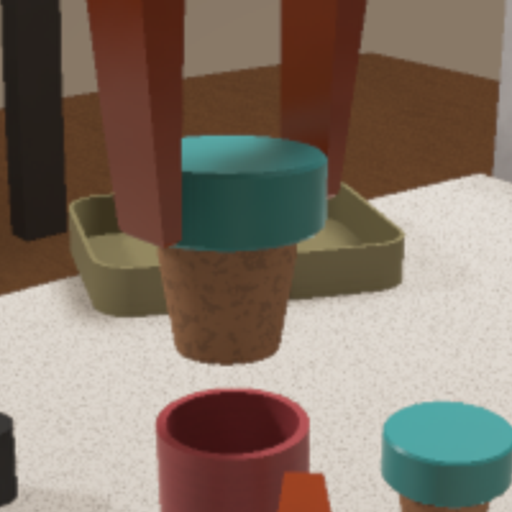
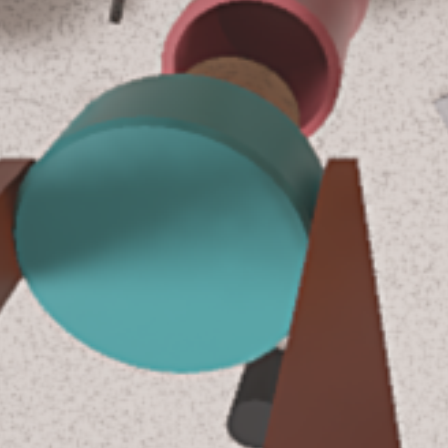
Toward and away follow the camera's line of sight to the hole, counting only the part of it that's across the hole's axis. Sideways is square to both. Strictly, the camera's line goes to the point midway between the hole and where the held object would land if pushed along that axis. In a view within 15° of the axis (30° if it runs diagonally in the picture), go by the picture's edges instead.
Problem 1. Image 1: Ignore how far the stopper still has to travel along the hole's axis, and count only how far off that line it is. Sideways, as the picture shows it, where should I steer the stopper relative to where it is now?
Further right
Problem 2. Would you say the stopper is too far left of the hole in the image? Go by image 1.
Yes
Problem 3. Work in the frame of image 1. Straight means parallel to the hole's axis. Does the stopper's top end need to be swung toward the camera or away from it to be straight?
The top end needs to be swung toward the camera.
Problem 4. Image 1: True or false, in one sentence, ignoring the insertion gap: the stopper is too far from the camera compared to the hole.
True, it is too far from the camera.
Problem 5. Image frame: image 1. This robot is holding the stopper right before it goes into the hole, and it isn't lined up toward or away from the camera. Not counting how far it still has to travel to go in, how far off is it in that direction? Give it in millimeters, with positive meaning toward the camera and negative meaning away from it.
-1.1 mm
